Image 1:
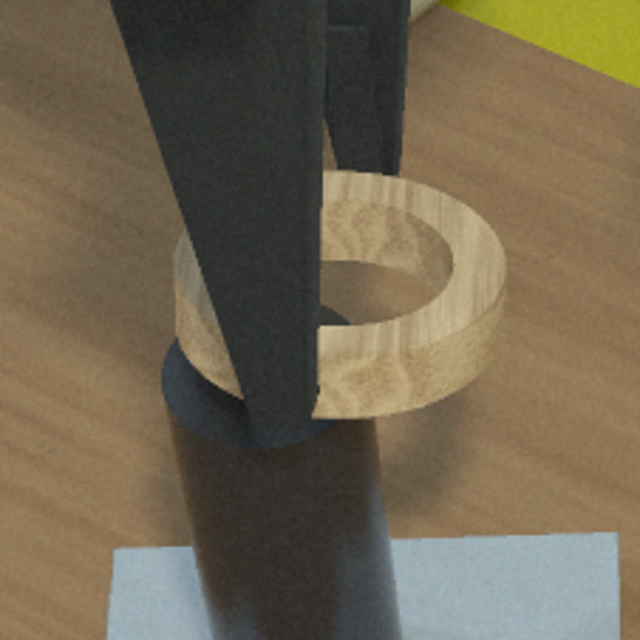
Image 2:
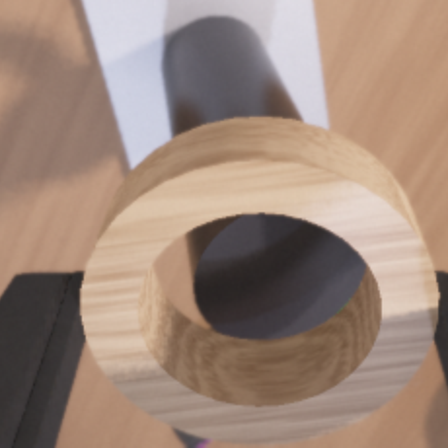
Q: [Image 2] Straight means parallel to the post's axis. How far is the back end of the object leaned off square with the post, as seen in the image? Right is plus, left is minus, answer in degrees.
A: -12°

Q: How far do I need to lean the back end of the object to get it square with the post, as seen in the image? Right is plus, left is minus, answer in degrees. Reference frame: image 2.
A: 12°

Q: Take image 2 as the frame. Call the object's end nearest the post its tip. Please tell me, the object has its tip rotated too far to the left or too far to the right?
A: Too far to the right.

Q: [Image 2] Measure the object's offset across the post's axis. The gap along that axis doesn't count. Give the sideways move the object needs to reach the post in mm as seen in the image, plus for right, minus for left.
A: +2.2 mm

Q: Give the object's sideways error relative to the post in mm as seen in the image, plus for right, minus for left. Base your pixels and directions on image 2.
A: -2.2 mm

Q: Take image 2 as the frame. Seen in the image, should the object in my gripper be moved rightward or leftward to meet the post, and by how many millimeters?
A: Rightward, 2.2 mm

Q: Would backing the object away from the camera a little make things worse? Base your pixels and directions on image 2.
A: No

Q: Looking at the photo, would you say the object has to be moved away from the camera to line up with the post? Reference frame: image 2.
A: Yes

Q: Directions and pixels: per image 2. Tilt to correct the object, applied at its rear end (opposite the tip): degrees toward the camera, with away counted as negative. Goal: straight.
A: -6°
